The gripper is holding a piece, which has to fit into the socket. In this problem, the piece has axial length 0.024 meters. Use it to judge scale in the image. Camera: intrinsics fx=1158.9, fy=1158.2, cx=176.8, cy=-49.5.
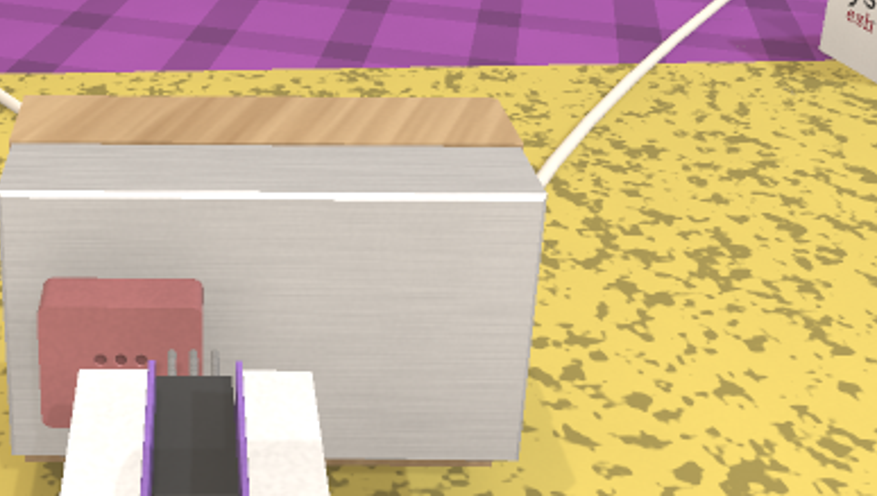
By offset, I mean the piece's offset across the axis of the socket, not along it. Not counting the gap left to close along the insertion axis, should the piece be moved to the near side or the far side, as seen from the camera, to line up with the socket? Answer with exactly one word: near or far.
far
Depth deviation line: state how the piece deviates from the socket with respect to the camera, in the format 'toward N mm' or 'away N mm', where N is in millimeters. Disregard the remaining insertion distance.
toward 6 mm
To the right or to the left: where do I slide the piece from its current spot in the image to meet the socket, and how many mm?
To the left, 9 mm
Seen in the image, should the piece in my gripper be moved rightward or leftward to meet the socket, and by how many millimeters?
Leftward, 9 mm
